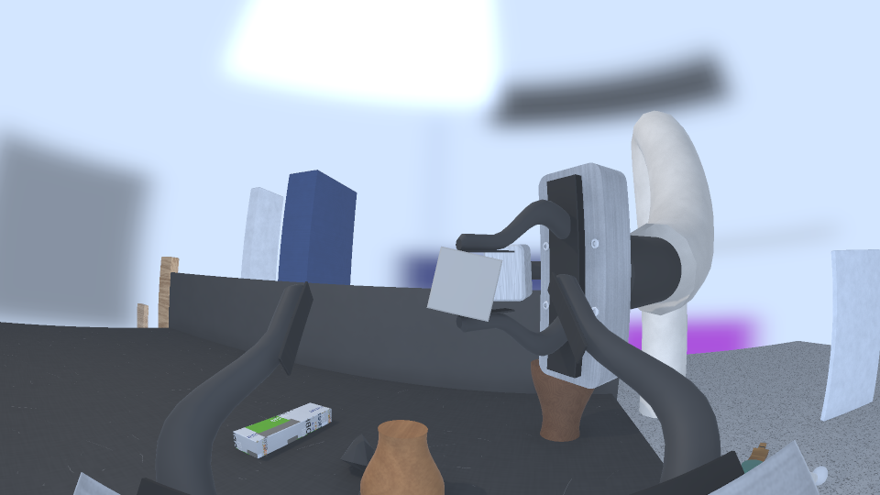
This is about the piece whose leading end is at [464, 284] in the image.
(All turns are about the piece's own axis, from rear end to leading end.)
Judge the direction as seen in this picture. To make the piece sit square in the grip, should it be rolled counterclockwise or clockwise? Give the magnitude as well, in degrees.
counterclockwise, 13°
